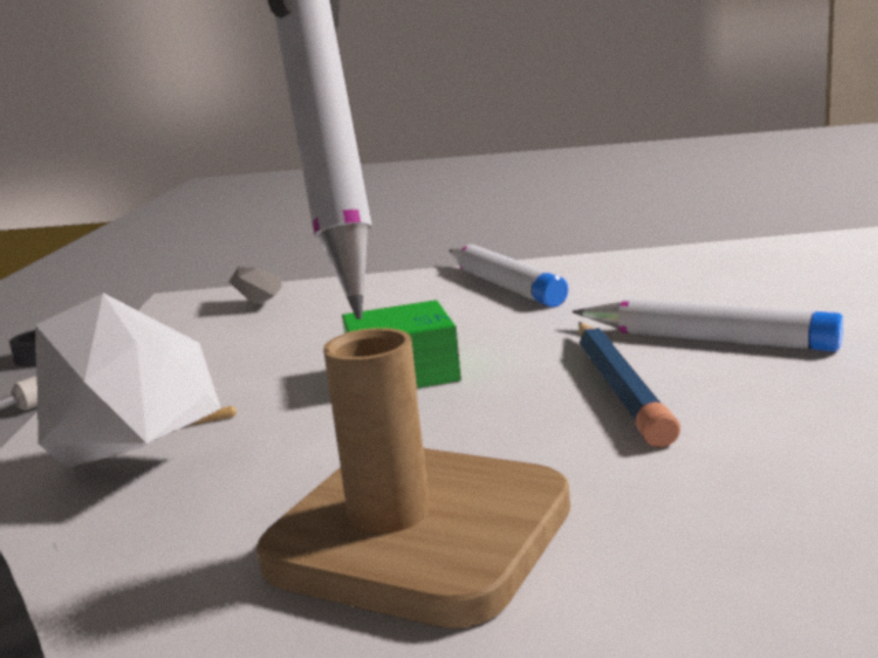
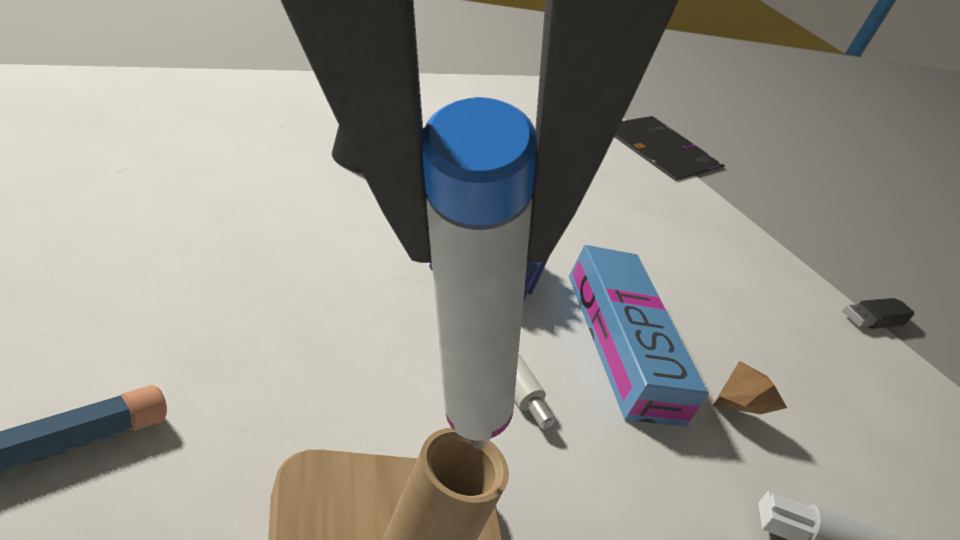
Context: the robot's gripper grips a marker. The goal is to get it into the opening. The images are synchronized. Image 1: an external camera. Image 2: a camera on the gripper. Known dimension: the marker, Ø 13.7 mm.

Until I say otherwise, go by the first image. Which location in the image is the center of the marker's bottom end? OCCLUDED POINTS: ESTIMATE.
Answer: (359, 318)

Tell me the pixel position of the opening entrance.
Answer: (366, 343)

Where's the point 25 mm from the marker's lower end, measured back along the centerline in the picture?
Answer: (340, 216)

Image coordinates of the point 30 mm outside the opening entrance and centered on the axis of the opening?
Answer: (350, 218)

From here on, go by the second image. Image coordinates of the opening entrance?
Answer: (465, 463)

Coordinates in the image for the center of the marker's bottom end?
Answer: (479, 447)

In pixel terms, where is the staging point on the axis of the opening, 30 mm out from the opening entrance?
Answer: (510, 370)

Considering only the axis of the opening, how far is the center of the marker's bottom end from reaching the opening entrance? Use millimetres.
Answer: 6.4 mm

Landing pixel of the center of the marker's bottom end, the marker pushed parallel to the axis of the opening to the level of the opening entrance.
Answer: (469, 466)

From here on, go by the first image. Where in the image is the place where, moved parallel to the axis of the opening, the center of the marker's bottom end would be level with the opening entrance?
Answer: (362, 344)

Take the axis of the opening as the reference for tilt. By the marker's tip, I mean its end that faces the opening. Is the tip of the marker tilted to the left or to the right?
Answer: The tip is tilted to the right.

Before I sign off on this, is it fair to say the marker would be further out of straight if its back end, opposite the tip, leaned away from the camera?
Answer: Yes
